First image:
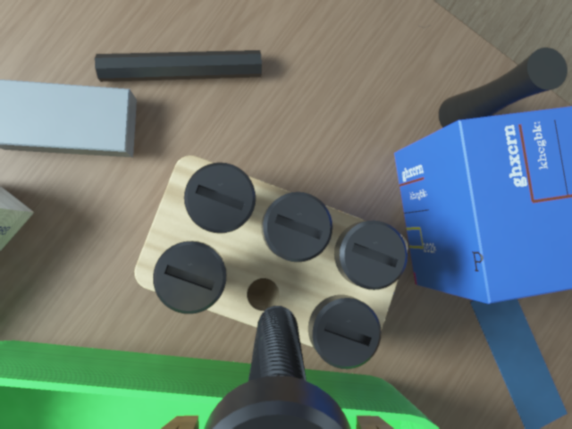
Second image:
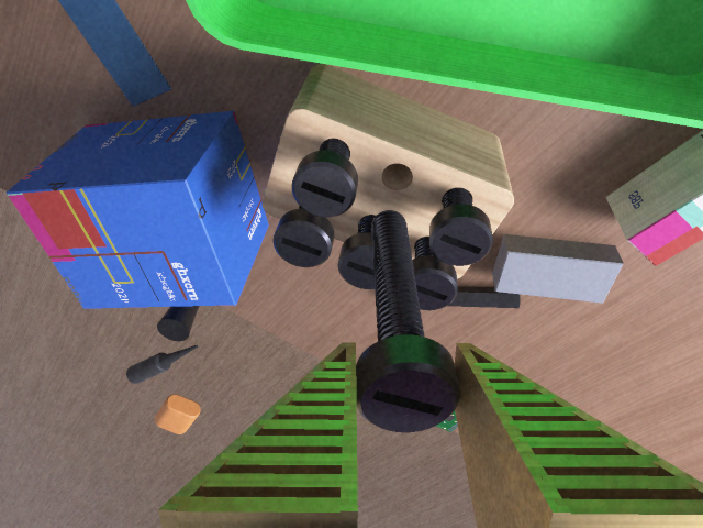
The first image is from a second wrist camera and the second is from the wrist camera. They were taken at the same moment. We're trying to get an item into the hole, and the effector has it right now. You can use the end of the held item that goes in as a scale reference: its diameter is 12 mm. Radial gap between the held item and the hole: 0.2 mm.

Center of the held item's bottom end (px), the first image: [277, 324]
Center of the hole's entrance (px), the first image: [263, 294]
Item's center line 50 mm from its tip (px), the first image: [277, 403]
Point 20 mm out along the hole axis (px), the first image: [267, 302]
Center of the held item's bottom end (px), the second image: [388, 224]
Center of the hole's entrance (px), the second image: [397, 177]
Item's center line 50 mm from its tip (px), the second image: [399, 325]
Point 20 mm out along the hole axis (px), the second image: [394, 204]
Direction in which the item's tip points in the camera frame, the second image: [0.01, -0.58, 0.82]
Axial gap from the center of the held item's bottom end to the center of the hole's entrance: 38.2 mm
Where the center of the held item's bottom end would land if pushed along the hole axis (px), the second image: [394, 168]
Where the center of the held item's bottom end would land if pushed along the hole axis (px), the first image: [266, 305]
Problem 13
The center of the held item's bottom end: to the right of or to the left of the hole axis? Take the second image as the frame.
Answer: Left
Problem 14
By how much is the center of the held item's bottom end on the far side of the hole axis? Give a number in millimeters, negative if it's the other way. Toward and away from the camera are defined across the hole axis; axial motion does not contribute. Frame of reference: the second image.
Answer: -4.0
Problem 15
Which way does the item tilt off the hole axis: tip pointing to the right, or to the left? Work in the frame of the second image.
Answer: Left
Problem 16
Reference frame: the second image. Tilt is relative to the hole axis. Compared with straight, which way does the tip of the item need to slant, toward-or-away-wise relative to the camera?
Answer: Toward the camera
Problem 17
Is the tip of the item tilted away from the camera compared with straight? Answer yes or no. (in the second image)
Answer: yes
